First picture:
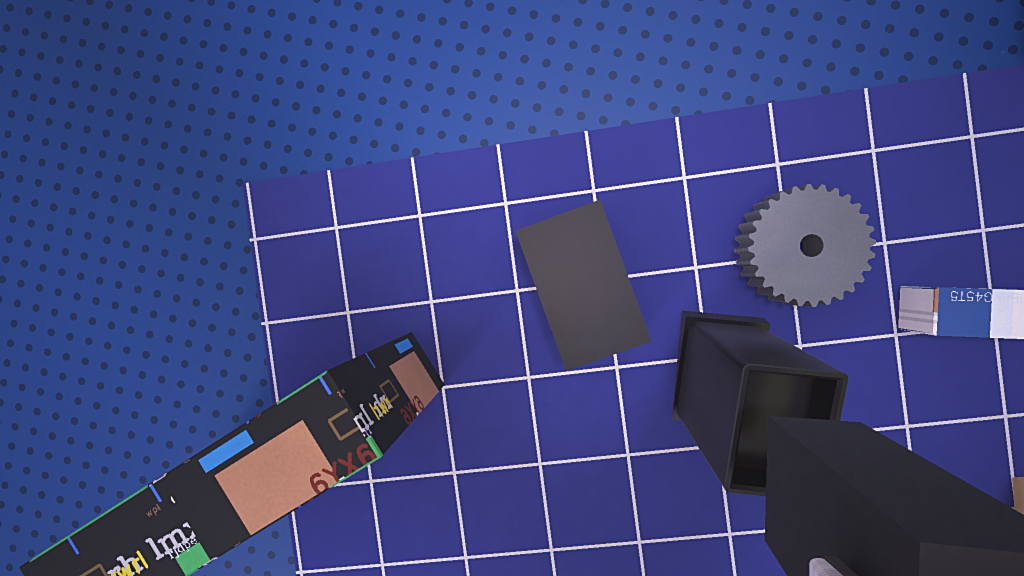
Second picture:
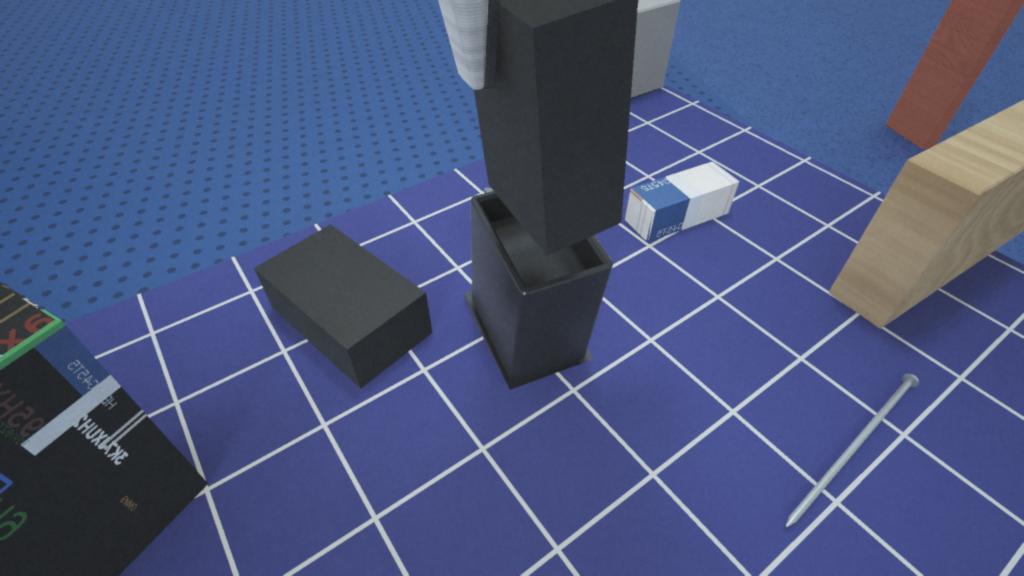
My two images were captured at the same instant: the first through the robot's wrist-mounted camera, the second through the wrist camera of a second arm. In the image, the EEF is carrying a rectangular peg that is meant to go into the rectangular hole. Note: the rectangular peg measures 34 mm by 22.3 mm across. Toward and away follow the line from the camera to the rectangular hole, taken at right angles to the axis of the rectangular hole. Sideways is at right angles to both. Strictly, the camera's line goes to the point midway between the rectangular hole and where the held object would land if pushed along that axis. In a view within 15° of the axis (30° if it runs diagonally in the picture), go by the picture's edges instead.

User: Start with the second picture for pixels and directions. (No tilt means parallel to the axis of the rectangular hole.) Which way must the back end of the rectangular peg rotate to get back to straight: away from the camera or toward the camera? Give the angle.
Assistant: Toward the camera, 3°

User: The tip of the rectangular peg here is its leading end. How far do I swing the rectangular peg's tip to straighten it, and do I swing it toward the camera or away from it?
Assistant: 3°, away from the camera

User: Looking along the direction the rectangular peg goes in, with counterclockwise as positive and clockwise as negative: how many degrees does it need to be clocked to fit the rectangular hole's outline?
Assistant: -4°

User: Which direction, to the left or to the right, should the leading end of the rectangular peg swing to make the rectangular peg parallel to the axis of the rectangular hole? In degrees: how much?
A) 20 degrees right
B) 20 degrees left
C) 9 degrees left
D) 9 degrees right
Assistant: C

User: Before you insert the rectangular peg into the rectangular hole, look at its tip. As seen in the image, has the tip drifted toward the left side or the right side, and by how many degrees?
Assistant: The right side, 9 degrees

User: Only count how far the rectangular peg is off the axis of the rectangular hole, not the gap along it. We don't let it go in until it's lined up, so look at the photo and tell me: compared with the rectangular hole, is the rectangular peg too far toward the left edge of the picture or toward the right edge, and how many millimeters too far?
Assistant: Toward the right edge, 2.5 mm

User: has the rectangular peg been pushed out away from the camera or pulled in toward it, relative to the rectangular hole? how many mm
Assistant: pulled in toward the camera, 4.6 mm

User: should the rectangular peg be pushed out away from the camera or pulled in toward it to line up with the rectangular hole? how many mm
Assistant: pushed out away from the camera, 4.6 mm

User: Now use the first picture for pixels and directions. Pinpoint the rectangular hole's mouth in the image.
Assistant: (785, 435)

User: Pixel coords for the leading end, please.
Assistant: (811, 482)

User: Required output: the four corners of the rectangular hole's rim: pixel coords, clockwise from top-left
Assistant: (752, 372), (839, 381), (816, 495), (733, 485)

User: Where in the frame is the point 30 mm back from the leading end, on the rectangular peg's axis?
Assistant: (883, 552)

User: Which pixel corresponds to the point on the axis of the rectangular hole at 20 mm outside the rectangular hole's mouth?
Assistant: (825, 473)

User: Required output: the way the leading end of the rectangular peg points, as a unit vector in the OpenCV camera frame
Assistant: [0.17, -0.02, 0.99]

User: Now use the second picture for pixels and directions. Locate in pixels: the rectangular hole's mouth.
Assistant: (539, 229)

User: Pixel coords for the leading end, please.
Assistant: (551, 202)

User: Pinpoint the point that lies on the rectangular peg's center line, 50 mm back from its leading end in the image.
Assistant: (542, 16)

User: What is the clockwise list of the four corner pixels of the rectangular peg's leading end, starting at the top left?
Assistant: (488, 184), (555, 158), (621, 222), (547, 256)

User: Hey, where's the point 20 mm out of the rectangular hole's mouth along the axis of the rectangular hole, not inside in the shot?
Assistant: (545, 179)

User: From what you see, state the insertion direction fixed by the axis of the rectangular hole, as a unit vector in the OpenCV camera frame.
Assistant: [-0.04, 0.60, 0.80]

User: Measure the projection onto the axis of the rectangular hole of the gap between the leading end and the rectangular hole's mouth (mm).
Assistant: 15.9 mm

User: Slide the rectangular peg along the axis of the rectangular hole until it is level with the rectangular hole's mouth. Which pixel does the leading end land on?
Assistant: (545, 241)

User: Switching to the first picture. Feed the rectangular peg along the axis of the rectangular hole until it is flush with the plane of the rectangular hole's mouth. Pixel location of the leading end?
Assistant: (781, 450)

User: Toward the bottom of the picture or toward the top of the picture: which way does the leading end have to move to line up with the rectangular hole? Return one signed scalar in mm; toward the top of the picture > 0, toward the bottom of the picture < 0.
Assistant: +4.1

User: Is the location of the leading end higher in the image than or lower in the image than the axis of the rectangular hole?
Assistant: lower
